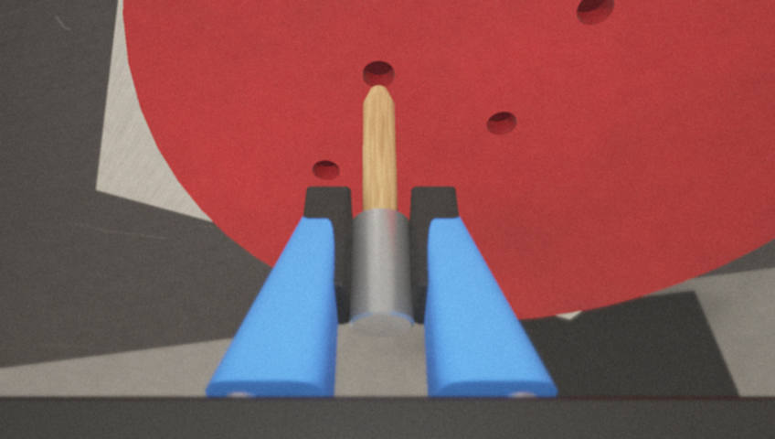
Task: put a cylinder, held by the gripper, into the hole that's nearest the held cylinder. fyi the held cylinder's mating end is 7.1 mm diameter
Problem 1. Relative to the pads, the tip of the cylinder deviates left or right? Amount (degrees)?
Left, 1°
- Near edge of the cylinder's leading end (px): (378, 85)
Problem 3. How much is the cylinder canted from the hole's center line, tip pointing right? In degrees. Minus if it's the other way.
-1
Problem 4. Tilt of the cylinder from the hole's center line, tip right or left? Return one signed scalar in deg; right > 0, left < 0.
-1
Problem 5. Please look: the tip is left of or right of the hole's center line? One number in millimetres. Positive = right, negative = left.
0
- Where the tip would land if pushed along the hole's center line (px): (378, 69)
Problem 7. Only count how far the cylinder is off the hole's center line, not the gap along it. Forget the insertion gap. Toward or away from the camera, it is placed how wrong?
Too much toward the camera
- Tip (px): (378, 92)
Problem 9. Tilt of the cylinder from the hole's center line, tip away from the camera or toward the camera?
Toward
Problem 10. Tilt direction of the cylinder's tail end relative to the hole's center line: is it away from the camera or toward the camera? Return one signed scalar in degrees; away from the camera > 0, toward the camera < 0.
8
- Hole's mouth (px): (378, 74)
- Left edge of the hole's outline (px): (362, 74)
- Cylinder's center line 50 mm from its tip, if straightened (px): (377, 266)
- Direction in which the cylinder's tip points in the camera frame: [-0.01, -0.84, 0.54]
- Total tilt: 8°
